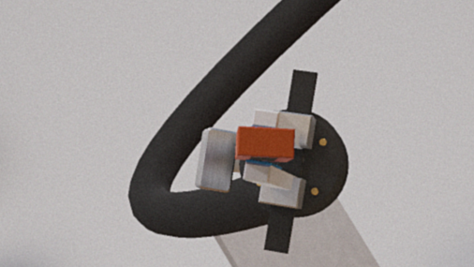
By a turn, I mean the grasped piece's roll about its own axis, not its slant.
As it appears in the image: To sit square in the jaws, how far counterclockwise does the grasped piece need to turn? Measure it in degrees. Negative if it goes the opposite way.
-6
